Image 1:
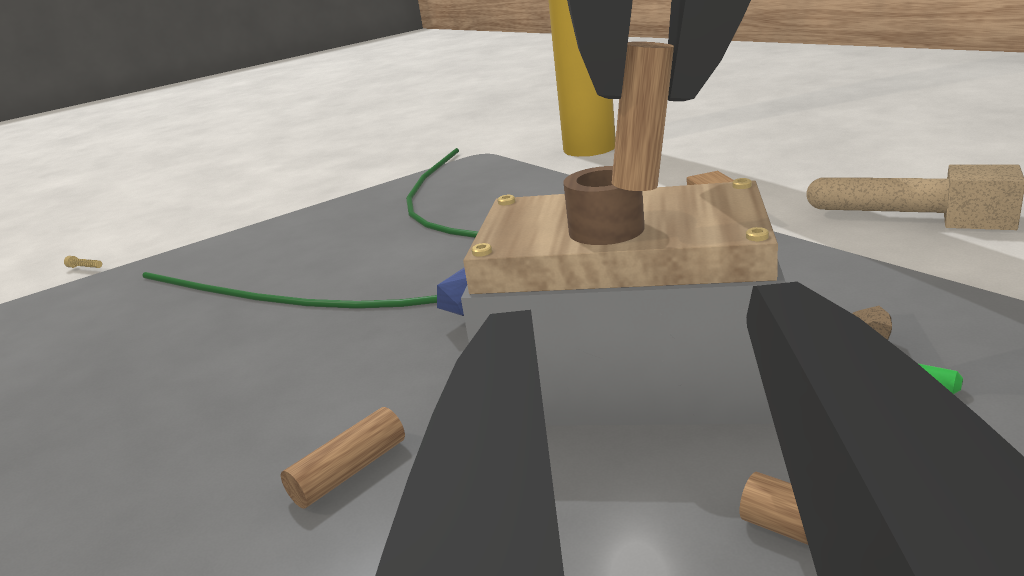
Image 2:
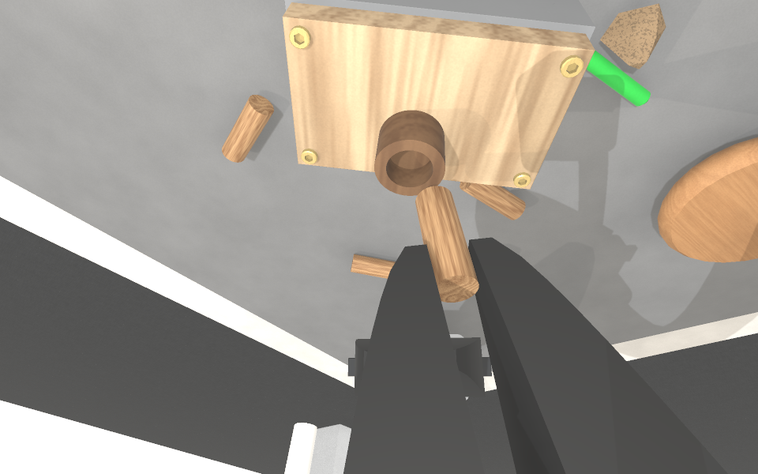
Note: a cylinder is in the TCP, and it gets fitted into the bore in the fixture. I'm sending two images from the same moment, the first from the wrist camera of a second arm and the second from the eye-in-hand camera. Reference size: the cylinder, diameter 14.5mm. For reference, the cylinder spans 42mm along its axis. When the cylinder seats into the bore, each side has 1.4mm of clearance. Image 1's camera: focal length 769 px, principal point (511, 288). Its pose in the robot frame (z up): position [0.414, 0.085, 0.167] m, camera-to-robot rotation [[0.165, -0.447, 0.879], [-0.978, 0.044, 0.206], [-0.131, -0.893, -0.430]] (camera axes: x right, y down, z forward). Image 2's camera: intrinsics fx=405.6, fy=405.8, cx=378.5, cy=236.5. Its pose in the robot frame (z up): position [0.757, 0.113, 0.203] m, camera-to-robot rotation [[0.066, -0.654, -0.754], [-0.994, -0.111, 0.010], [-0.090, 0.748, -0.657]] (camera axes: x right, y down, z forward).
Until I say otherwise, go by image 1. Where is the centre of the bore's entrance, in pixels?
(602, 178)
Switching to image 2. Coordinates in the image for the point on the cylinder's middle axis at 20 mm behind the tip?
(443, 237)
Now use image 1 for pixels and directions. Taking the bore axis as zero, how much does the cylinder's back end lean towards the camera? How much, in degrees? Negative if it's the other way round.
-2
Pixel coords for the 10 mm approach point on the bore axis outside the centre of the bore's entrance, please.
(599, 149)
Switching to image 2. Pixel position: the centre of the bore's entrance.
(409, 169)
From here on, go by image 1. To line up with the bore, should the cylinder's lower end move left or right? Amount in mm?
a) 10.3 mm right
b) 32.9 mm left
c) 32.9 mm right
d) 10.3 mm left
d
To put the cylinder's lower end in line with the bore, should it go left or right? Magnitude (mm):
10.3 mm left
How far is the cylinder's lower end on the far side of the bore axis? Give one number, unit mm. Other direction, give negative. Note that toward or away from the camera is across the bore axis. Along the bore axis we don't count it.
-13.3
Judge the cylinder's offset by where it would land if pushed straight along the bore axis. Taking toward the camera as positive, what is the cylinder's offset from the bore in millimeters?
13.3 mm
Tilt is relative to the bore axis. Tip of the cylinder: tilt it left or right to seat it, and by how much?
Right by 9°
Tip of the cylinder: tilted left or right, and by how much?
Left by 9°
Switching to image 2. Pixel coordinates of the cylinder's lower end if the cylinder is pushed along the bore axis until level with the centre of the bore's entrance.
(433, 198)
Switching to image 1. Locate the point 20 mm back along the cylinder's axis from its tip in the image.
(641, 121)
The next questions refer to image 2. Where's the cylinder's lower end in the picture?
(433, 200)
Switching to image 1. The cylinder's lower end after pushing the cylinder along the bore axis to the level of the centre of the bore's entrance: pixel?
(634, 188)
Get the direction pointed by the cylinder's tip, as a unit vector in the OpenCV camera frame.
[-0.03, 0.91, 0.41]
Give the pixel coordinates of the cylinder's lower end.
(634, 184)
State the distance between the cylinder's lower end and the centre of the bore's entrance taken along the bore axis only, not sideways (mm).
1.3
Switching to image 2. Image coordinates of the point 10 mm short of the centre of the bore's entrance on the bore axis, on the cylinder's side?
(408, 187)
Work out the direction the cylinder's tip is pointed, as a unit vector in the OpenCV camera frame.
[-0.07, -0.72, 0.69]
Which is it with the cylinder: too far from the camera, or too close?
Too far from the camera, 13.9 mm.
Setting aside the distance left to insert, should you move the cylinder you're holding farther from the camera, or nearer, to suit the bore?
Nearer
